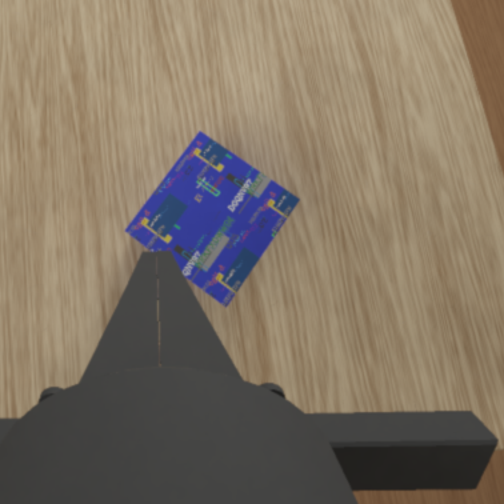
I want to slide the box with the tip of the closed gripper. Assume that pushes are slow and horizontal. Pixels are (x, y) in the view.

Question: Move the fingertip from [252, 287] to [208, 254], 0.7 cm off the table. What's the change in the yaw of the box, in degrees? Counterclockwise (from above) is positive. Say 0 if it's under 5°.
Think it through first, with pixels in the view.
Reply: In the view, it goes mostly left.
The center of mass is at [204, 220]. Projected to the push's height, it's at [199, 224].
The push's line passes below the center of mass.
Pushing left, below the center of mass, turns it clockwise.
Answer: -13
